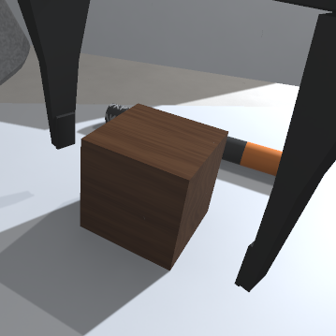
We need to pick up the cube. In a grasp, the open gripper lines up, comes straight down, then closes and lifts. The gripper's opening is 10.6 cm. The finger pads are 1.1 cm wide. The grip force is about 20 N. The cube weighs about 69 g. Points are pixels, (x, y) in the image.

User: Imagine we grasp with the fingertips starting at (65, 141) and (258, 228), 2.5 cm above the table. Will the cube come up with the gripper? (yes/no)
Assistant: yes
